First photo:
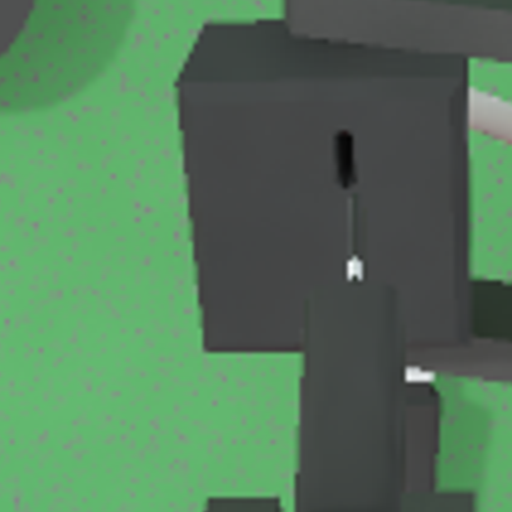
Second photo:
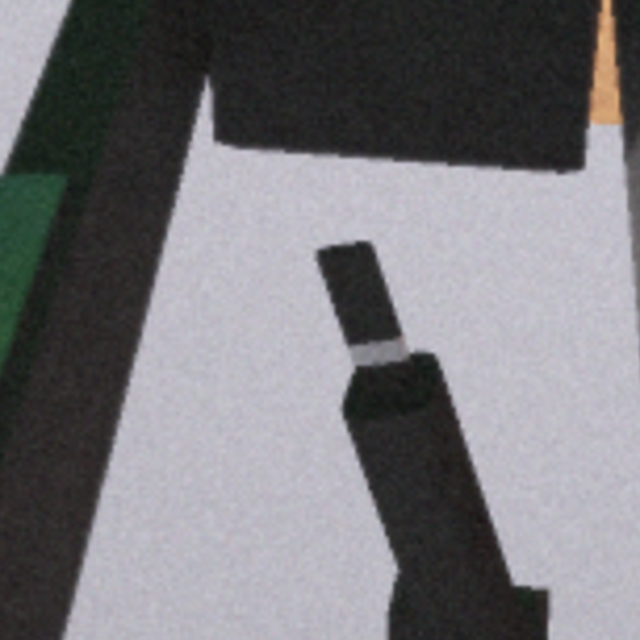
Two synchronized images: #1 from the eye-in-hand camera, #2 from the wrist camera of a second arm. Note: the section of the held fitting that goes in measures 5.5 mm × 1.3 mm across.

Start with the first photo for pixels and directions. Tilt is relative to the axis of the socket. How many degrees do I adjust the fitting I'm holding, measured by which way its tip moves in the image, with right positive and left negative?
5°

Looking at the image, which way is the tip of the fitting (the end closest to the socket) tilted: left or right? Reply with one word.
left

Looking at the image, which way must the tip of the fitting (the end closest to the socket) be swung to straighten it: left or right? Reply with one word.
right

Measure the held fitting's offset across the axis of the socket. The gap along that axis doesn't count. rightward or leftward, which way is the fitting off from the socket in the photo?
rightward

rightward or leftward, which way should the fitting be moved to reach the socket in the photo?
leftward

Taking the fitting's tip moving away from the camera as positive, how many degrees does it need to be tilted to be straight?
15°
